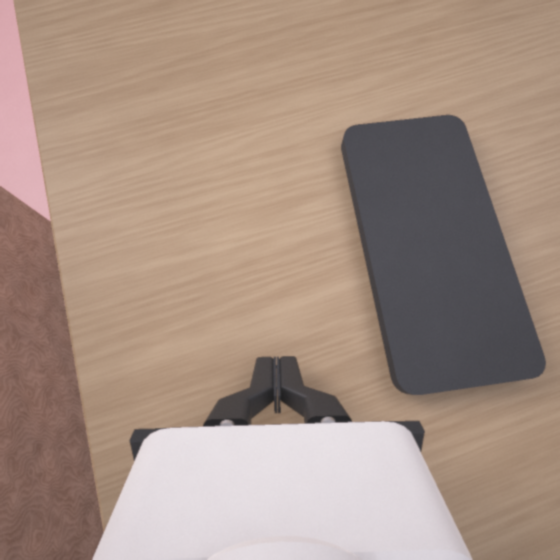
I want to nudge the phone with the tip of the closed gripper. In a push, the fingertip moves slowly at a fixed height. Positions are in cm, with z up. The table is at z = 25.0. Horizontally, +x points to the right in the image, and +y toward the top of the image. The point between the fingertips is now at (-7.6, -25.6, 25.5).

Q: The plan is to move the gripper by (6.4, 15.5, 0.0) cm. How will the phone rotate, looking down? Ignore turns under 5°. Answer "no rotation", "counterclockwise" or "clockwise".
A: clockwise
